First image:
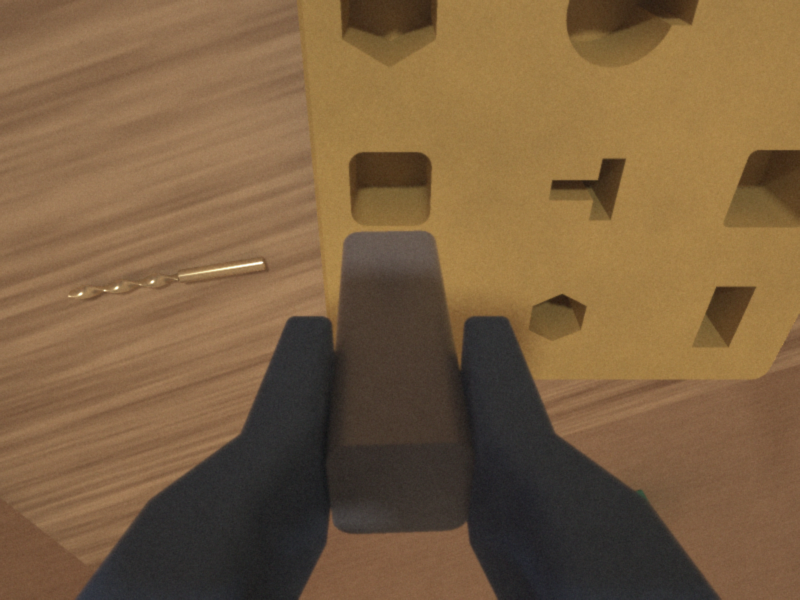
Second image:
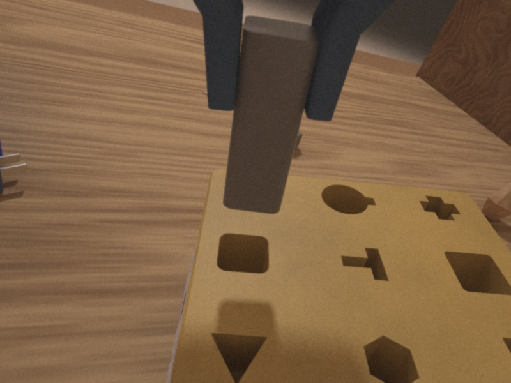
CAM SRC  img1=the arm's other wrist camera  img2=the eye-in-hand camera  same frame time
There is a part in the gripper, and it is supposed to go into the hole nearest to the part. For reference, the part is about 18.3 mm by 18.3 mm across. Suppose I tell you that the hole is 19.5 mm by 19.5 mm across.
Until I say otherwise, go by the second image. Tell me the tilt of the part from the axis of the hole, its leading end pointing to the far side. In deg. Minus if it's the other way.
-1
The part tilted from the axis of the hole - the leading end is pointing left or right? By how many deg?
2° left
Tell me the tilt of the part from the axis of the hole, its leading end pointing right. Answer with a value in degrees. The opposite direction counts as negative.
-2
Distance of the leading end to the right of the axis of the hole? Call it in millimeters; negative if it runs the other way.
0.4
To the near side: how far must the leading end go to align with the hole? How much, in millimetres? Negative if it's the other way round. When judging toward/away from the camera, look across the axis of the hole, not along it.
-2.5
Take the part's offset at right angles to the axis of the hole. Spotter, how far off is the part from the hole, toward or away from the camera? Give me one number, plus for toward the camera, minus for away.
+2.5 mm
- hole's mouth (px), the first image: (390, 190)
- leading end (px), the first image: (390, 271)
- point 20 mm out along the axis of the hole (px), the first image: (389, 232)
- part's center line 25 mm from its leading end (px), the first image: (394, 353)
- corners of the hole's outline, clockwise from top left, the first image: (347, 151), (432, 151), (429, 225), (351, 225)
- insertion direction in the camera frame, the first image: [0.00, -0.60, 0.80]
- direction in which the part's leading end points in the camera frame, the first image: [-0.04, -0.58, 0.81]
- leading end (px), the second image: (252, 193)
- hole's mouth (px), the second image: (243, 252)
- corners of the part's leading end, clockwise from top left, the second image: (226, 174), (278, 181), (280, 215), (221, 208)
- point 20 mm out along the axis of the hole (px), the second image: (248, 213)
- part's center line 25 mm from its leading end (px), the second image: (263, 125)
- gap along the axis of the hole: 30.8 mm
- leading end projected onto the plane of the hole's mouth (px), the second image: (243, 257)
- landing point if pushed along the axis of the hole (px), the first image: (391, 199)
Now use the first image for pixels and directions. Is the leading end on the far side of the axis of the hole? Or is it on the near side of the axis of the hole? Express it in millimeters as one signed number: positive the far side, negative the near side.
2.5
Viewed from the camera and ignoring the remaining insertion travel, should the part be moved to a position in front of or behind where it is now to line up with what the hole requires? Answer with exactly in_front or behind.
in_front
